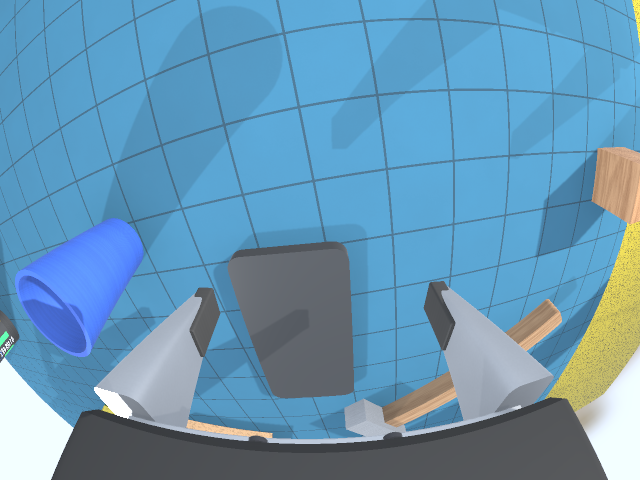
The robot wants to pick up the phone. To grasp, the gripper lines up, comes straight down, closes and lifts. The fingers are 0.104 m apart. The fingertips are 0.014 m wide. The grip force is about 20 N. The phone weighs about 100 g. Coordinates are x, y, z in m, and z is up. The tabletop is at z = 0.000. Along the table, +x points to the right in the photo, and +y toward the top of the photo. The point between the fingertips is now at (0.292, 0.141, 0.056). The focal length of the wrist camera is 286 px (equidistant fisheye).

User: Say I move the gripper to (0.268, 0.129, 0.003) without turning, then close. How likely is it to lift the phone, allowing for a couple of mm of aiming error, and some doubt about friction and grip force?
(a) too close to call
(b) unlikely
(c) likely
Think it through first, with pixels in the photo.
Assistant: Open fingertips: (210, 264) and (363, 261)
Their height above the table: 0.003 m
Way in: clear.
The fingers overlap it by 0.007 m from their tips.
Width at the pads: 0.079 m
Once gripped, the pads press on it head-on.
Weight: about 100 g
Center of mass: (302, 339), 0.070 m horizontally from the middle of where it's gripped
The pads can hold that.
Answer: c
